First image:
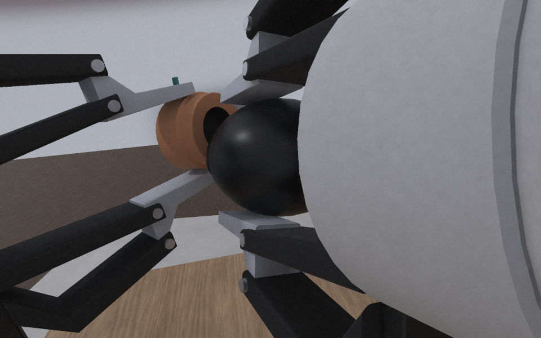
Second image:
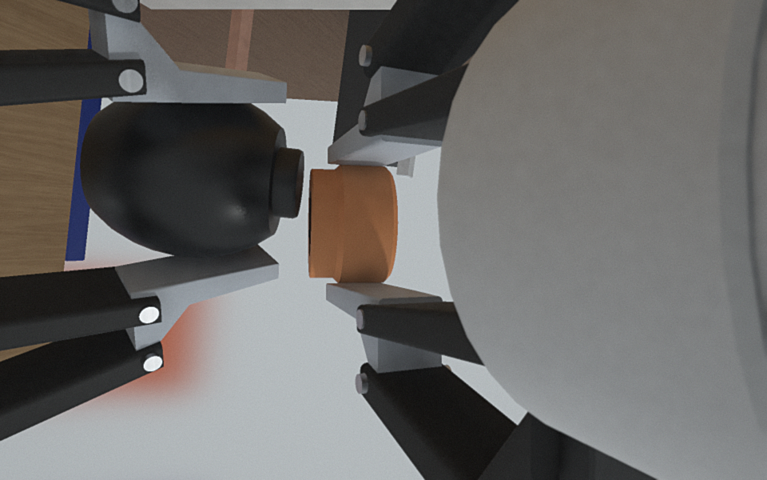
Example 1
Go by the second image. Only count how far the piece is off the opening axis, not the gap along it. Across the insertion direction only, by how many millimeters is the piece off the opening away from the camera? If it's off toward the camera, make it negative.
-8.2 mm
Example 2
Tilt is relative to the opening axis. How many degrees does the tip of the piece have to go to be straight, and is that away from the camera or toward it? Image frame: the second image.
7°, away from the camera
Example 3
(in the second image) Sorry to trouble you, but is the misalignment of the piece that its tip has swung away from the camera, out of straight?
No
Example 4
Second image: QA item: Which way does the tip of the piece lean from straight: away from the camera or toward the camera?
The tip leans 7° toward the camera.
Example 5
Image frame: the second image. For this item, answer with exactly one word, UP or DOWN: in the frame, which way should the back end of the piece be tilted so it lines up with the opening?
DOWN
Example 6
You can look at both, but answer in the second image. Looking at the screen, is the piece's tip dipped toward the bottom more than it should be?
Yes
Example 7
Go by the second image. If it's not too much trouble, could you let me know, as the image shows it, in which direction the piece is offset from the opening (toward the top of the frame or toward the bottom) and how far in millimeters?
Toward the top of the frame, 11.4 mm
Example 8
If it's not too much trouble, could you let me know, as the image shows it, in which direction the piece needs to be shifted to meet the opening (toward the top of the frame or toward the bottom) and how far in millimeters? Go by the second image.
Toward the bottom of the frame, 11.4 mm
